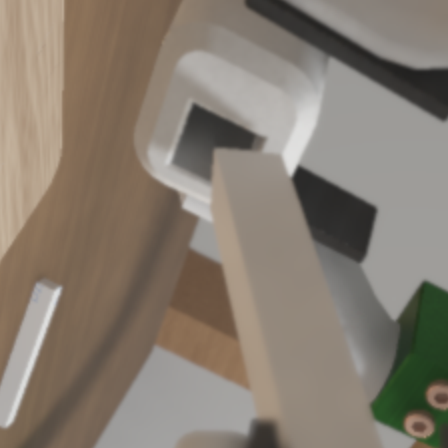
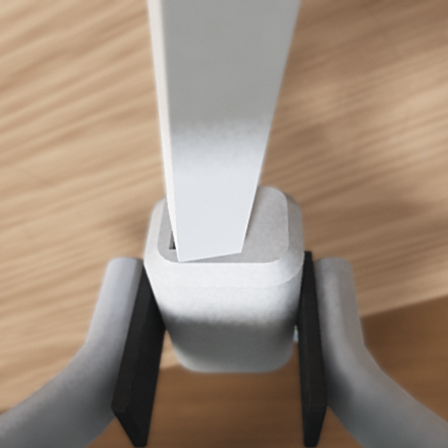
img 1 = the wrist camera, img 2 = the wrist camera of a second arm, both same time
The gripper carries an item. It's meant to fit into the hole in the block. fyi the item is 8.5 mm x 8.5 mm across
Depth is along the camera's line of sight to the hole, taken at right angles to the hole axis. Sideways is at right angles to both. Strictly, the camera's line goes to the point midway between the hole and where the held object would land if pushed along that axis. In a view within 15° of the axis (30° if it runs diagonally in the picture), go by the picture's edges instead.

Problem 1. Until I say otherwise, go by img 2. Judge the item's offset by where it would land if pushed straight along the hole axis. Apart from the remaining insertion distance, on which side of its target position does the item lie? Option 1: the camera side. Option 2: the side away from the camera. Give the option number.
1

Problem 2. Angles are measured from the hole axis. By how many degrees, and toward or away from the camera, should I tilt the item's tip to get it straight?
16 degrees, toward the camera.

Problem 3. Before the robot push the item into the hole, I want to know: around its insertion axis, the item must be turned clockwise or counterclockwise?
Clockwise

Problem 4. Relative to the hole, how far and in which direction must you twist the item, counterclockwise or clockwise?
Twist it 14° clockwise.

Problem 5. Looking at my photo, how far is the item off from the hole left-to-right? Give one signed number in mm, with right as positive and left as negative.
-0.7 mm

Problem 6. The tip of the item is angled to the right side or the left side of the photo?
It is angled to the left side.

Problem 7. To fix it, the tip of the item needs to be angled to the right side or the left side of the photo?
It needs to be angled to the right side.

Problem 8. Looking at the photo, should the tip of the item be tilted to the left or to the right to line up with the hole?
To the right.
